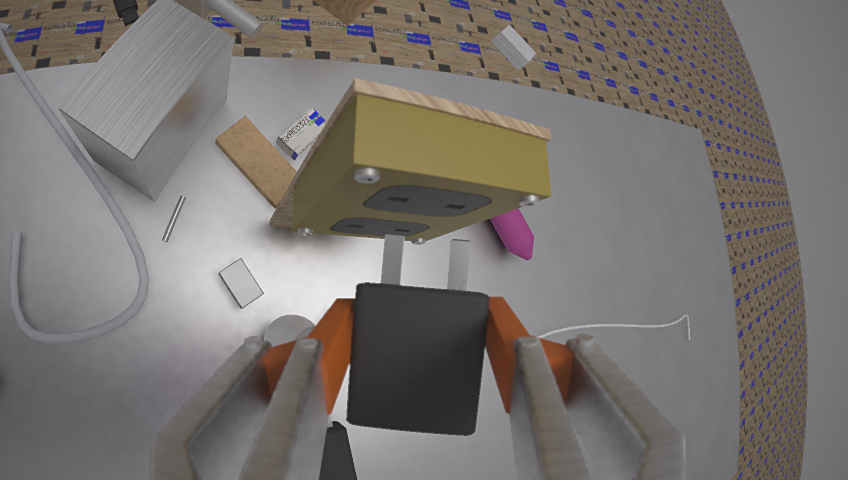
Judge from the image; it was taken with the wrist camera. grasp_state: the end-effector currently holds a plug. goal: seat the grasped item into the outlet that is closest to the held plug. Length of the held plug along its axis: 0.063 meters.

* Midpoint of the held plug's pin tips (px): (427, 237)
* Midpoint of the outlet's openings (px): (427, 203)
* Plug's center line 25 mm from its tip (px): (421, 311)
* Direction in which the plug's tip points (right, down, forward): [0.09, -0.99, 0.08]
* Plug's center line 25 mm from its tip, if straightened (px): (428, 312)
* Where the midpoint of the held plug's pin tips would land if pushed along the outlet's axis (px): (427, 202)

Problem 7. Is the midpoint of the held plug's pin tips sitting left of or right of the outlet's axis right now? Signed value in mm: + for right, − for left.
0.1

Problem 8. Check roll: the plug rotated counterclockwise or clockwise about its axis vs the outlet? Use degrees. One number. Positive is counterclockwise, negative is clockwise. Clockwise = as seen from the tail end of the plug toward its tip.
27

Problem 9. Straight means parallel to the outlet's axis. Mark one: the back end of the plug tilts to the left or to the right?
left

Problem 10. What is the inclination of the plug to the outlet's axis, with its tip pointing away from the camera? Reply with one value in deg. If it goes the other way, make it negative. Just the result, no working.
-6
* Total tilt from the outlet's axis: 8 degrees
